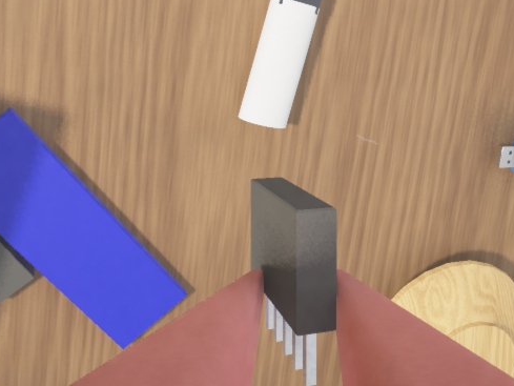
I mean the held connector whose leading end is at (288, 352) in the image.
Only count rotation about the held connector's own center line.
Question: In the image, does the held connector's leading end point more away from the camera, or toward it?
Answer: Away
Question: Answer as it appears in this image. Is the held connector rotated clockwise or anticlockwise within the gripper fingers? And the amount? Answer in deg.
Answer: Anticlockwise, 18 deg
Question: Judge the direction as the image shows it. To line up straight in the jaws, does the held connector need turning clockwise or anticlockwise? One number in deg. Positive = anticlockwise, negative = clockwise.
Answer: -18
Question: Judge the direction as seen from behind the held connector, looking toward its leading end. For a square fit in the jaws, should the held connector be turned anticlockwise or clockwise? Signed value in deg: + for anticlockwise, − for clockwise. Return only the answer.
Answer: -18
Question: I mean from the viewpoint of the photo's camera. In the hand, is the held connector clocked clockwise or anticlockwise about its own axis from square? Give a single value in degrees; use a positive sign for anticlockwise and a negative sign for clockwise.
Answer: +18
